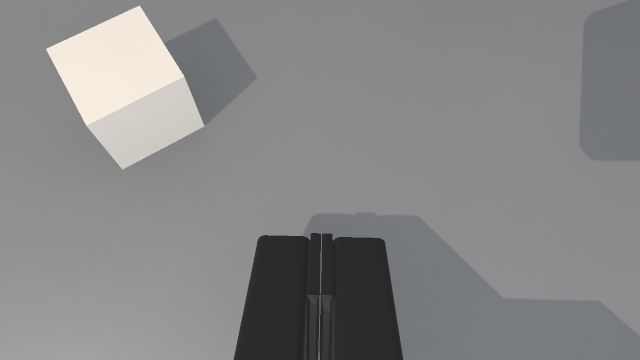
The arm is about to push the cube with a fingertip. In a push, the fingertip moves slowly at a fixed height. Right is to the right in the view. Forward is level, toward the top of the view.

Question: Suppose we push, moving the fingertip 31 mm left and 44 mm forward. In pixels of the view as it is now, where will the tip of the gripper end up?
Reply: [190, 90]

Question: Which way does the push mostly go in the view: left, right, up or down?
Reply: up

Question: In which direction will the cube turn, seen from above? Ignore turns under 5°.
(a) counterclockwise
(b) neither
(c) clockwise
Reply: a

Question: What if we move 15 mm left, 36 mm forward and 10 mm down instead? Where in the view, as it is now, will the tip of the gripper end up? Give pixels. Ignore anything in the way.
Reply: [260, 136]
